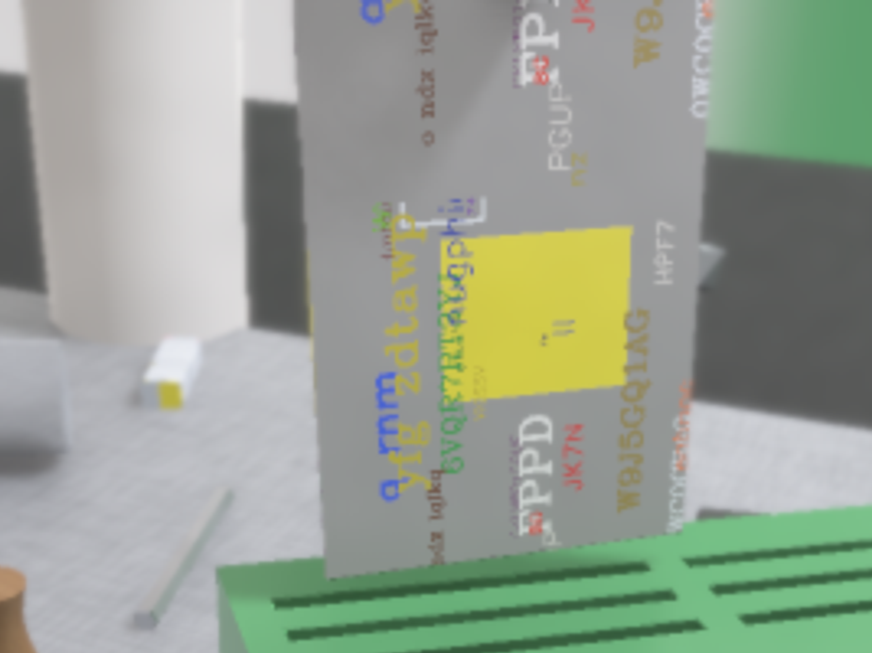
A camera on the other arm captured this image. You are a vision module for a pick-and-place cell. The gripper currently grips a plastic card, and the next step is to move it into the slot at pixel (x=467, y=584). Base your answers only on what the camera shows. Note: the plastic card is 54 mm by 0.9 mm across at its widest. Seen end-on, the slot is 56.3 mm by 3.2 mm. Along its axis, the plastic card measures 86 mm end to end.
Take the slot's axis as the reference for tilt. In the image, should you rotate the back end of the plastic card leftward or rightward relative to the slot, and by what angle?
Rightward, 4°

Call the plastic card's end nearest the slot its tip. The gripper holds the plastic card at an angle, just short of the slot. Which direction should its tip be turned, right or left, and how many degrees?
Left, 4 degrees

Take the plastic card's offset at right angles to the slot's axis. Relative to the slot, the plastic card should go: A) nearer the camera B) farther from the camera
A

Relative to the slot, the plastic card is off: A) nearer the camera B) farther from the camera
B

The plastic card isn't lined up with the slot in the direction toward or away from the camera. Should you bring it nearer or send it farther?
Nearer

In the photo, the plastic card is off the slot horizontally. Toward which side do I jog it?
The left side

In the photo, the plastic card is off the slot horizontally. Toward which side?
The right side

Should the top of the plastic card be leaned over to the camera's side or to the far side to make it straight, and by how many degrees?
To the camera's side, 7 degrees.

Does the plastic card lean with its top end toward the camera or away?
away

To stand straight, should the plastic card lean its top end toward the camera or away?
toward
